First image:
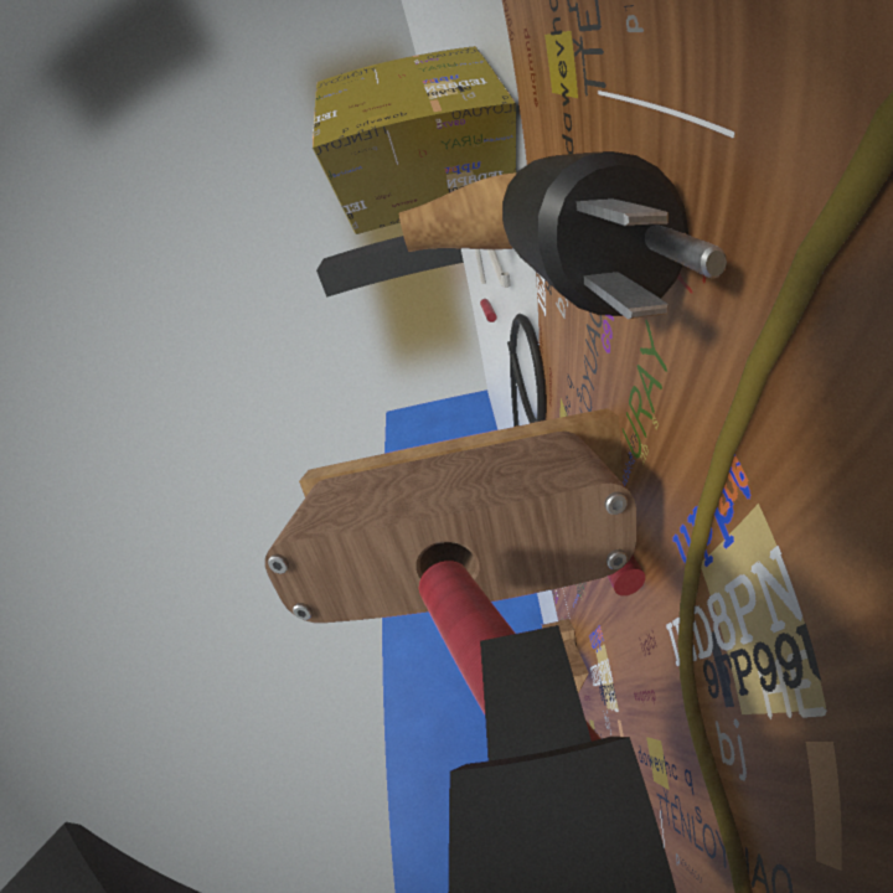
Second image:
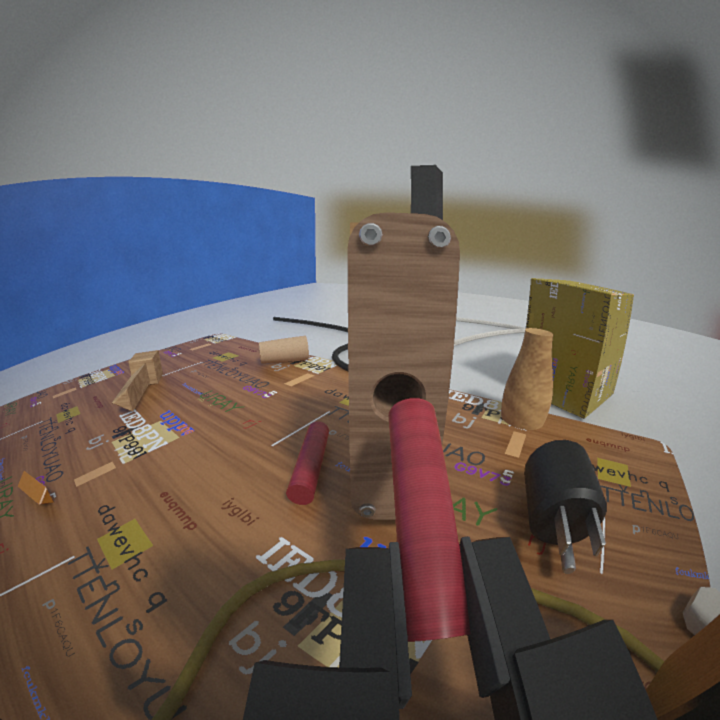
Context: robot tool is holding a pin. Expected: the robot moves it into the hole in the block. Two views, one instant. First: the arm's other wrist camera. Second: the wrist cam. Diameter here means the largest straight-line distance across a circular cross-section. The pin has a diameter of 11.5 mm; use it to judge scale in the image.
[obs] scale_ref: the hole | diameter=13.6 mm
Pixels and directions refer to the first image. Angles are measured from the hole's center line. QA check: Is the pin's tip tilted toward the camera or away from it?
The tip is tilted 6° away from the camera.

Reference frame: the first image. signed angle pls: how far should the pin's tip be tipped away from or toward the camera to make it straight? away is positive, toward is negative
-6°

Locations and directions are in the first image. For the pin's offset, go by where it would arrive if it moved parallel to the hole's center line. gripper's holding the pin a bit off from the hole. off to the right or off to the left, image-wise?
to the left

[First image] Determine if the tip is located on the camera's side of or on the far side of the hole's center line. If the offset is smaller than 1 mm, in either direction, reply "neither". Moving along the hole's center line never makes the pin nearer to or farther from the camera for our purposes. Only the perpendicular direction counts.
camera's side

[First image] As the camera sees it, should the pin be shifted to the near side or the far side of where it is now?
the far side

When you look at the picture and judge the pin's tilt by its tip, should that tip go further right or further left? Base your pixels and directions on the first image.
The tip should go further right.
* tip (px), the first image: [444, 583]
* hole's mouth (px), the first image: [447, 567]
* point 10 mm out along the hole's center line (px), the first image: [447, 594]
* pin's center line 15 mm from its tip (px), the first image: [470, 624]
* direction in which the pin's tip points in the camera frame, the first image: [-0.33, -0.25, 0.91]
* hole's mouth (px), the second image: [398, 398]
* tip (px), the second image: [411, 414]
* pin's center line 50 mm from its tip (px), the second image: [435, 634]
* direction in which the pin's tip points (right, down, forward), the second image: [0.00, -0.65, 0.76]
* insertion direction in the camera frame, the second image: [0.01, -0.35, 0.94]
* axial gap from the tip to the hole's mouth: 9 mm
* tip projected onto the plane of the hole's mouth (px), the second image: [407, 397]
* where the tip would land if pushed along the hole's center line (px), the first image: [445, 559]

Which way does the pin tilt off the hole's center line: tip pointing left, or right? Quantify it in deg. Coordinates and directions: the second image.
right, 5 degrees

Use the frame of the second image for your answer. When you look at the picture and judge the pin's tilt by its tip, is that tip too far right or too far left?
The tip is too far right.
